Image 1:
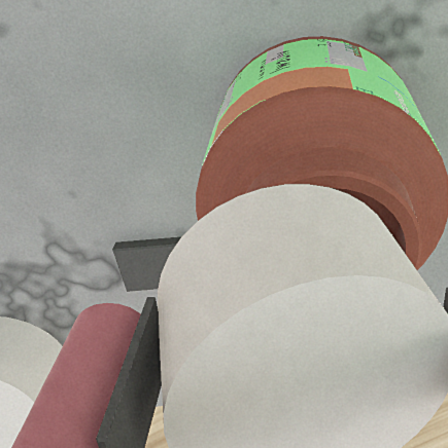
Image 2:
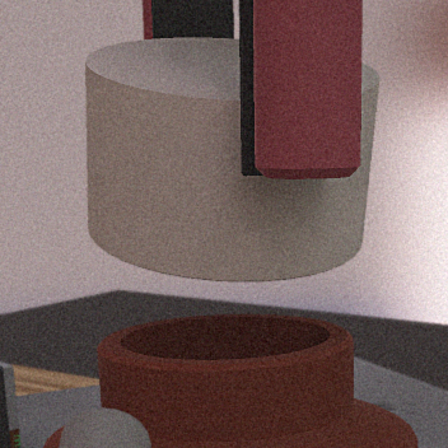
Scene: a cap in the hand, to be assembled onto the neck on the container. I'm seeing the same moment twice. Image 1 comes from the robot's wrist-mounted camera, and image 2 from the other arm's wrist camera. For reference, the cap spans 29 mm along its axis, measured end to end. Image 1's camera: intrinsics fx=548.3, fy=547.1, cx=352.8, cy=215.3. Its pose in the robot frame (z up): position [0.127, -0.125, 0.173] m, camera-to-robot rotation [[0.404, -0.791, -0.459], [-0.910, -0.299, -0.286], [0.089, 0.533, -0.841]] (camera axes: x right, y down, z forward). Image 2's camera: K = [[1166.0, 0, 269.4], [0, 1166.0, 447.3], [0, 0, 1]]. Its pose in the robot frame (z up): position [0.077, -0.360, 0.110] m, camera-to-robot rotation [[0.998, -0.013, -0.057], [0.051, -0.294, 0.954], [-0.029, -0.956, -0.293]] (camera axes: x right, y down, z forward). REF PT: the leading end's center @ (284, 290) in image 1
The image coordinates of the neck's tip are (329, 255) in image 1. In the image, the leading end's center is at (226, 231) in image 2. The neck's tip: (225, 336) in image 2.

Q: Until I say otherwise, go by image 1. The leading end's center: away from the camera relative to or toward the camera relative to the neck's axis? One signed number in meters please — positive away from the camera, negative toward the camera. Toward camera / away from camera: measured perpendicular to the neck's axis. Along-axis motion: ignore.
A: -0.0041
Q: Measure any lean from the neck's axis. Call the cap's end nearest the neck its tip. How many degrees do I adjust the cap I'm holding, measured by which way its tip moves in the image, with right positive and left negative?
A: 13°
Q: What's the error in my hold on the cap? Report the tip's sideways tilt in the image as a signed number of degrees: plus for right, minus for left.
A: -13°
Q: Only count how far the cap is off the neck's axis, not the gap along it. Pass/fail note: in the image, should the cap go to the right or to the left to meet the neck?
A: To the right
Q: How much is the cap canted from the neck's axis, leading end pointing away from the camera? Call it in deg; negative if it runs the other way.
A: 1
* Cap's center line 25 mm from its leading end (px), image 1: (316, 380)
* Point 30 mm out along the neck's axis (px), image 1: (337, 348)
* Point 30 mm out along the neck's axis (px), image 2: (218, 160)
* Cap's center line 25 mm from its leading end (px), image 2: (232, 89)
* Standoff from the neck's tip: 0.0169 m
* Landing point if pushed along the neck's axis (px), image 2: (229, 324)
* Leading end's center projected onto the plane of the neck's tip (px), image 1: (285, 242)
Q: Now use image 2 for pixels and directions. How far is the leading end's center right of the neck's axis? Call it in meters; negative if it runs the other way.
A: 0.0009
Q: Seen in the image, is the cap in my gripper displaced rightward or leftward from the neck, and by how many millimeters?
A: Rightward, 0.9 mm
